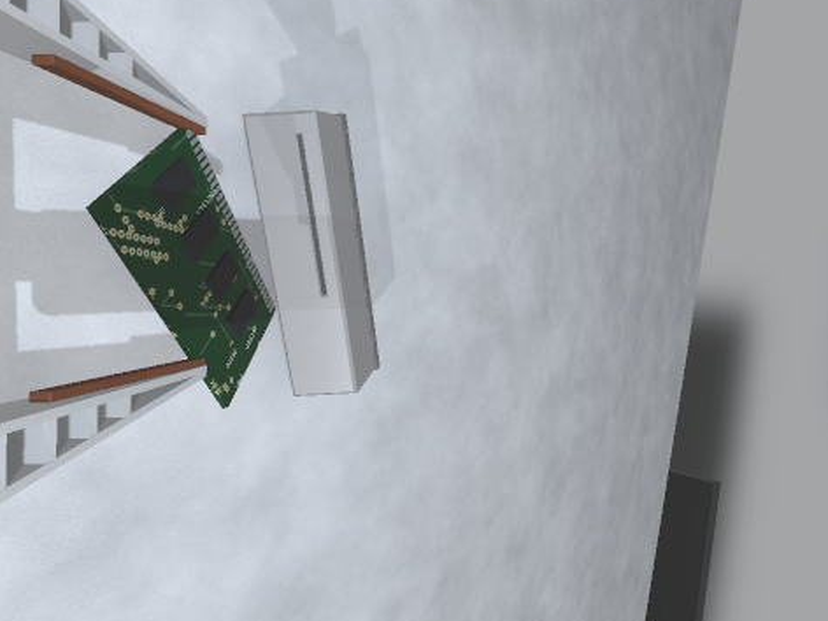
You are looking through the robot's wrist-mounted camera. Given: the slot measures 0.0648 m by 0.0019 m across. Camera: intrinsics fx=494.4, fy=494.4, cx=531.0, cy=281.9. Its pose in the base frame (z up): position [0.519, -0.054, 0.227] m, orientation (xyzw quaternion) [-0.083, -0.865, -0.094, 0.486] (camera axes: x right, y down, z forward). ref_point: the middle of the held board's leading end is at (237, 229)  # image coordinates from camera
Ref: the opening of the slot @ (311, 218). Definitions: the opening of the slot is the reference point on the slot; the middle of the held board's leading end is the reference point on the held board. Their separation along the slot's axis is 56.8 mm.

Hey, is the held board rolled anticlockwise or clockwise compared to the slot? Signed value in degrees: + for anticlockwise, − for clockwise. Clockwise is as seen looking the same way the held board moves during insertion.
-3
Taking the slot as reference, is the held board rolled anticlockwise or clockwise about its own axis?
Clockwise
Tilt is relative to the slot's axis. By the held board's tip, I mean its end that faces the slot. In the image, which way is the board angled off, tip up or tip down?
Tip up
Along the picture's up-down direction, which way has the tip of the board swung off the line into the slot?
Upward
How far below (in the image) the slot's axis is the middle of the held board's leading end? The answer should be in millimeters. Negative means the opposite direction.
-2.5
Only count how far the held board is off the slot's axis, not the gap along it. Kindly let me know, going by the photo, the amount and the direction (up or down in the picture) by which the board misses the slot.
Up, 2.5 mm
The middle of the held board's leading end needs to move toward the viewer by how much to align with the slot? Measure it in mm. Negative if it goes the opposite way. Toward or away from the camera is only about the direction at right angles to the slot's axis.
-3.2
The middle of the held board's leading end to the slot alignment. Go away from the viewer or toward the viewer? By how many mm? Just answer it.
Away, 3.2 mm
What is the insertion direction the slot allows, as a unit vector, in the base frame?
[-0.85, 0.00, -0.53]
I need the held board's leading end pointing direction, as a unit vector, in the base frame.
[-0.75, -0.46, -0.48]
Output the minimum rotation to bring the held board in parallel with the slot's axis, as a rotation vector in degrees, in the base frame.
[14, 1, -23]
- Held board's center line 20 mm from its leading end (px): (206, 273)
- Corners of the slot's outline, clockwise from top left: (296, 137), (301, 136), (325, 293), (321, 293)
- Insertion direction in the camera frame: [-0.01, -0.24, 0.97]
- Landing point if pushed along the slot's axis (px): (316, 210)
